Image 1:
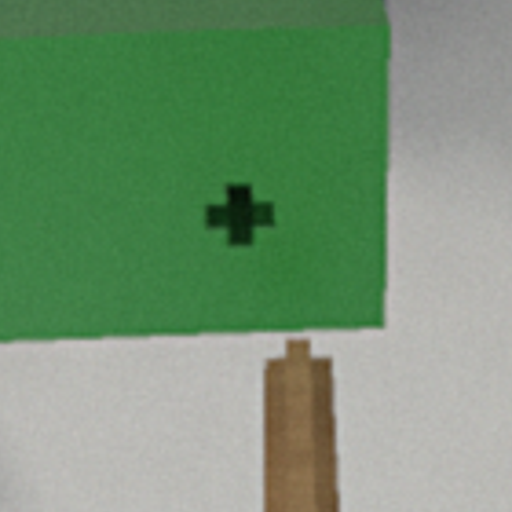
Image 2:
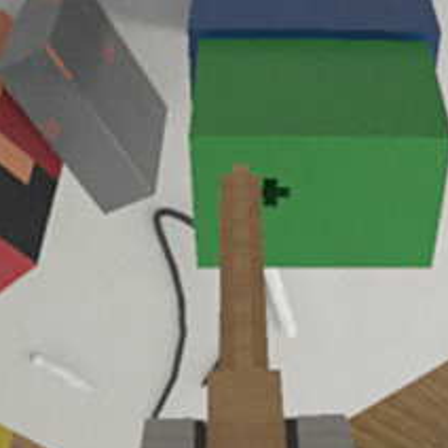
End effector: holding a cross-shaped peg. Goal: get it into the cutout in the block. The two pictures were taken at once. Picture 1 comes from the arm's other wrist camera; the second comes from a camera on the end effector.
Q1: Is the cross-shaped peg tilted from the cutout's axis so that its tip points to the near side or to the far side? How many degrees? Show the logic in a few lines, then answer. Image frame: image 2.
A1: If it were straight, the cross-shaped peg would be seen about 40° from end-on
It's seen about 35° from end-on
Its tail end leans 40 - 35 = 5° to the near side, so its tip points to the far side
Final answer: 5 degrees to the far side

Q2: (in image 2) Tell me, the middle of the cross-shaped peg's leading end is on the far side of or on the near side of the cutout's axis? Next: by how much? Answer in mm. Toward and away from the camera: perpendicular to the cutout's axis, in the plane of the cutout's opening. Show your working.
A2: Image 2: tip at [240, 180], cutout at [270, 193]
Image 1: tip at [298, 367], cutout at [240, 216]
Let g be the gap along the axis, d the offset away from image 2's camera, and s the offset to the right in image 2
s ≈ -6.0 mm
In image 2 it looks -2.4 mm out along the axis: 0.65 g + 0.76 d + 0.02 s = -2.4
In image 1 it looks 16.5 mm out along the axis: 0.42 g - 0.91 d = 16.5
Solving: g = 11.5 mm, d = -12.8 mm
Final answer: 12.8 mm to the near side

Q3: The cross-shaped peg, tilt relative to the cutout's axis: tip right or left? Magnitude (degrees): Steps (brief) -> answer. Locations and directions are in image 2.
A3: Tip at [240, 180]
50 mm back along its center line: [244, 375]
If it were straight, that would be at [233, 392]
The difference has a component of 10.8 px right
At about 6.66 px/mm, that's 10.8 / 6.66 = 1.6 mm
Its tail end leans asin(1.6 / 50) = 2° that way, so its tip points left
Final answer: 2 degrees left

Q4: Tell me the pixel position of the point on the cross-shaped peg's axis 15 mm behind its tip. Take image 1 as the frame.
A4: [300, 450]

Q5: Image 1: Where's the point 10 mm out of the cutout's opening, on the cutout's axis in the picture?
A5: [241, 256]

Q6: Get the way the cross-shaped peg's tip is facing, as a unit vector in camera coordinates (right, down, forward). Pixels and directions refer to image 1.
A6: [-0.06, -0.60, 0.80]

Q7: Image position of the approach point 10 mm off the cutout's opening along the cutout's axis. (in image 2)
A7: [270, 225]

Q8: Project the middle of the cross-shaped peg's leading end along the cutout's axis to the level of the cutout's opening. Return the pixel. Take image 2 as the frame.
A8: [241, 143]

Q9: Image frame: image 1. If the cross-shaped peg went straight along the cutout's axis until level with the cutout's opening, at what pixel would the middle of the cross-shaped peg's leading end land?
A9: [294, 317]

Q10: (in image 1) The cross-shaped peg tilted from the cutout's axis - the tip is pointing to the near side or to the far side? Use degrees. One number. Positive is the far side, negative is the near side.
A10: -4

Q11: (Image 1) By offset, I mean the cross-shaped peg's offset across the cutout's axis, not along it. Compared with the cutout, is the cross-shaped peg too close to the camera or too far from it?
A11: Too far

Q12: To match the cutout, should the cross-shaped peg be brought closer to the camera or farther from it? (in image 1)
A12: Closer
